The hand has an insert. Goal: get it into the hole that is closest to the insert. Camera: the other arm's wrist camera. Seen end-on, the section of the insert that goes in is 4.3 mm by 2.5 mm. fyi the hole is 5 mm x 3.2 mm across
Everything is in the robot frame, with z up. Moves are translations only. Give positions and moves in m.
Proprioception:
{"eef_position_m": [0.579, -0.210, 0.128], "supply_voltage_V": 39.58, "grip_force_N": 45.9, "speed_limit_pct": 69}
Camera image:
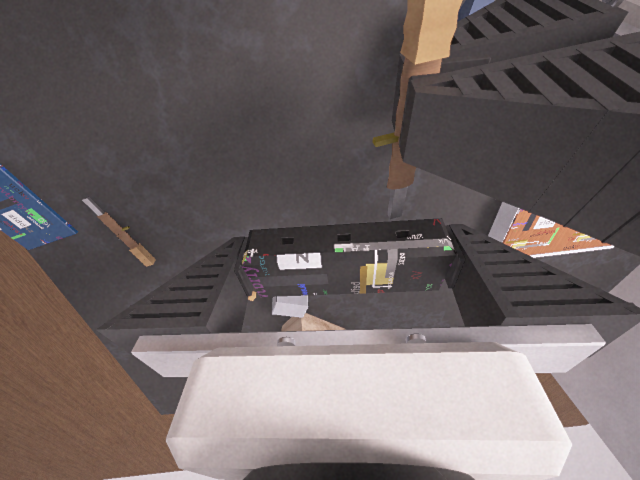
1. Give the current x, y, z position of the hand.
[0.579, -0.210, 0.128]
